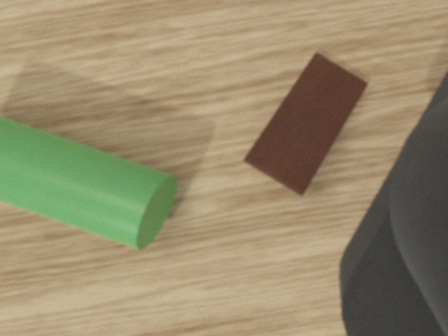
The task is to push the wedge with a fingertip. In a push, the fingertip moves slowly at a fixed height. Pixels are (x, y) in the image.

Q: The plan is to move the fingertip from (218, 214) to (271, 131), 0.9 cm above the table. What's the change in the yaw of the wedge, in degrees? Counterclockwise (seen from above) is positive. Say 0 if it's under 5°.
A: -15
